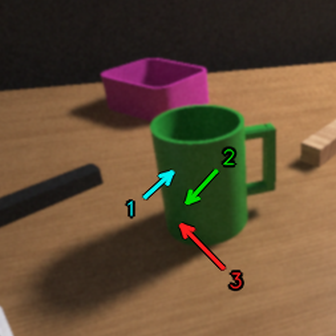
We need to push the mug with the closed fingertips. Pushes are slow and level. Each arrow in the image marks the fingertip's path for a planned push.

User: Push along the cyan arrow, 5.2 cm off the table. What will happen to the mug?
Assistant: It slides, and turns clockwise by about 25° (seen from above).
